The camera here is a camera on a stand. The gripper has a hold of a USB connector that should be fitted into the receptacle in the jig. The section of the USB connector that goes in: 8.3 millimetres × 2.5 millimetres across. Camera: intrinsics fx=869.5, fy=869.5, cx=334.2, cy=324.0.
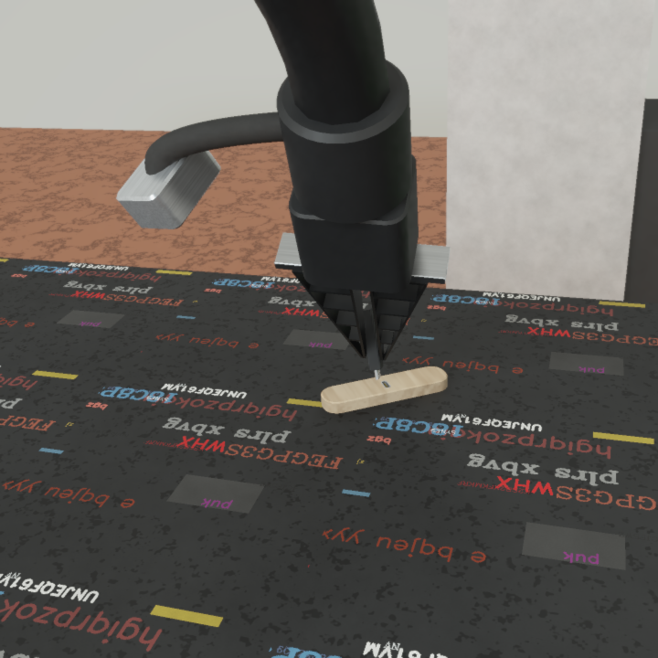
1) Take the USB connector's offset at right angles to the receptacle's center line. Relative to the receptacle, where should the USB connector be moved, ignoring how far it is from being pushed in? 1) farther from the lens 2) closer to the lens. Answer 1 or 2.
1

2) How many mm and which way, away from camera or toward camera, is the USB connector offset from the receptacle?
3 mm toward the camera.

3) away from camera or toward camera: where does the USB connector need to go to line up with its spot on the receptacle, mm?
away from camera, 3 mm

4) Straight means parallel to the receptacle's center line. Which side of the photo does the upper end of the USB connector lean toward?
The left.

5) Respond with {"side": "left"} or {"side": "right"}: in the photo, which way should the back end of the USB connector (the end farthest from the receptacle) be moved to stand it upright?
{"side": "right"}

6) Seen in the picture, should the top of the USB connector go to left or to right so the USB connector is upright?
right

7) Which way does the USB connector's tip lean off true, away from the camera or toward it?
Toward

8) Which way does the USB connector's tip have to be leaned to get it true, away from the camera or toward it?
Away

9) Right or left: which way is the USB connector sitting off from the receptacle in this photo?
left
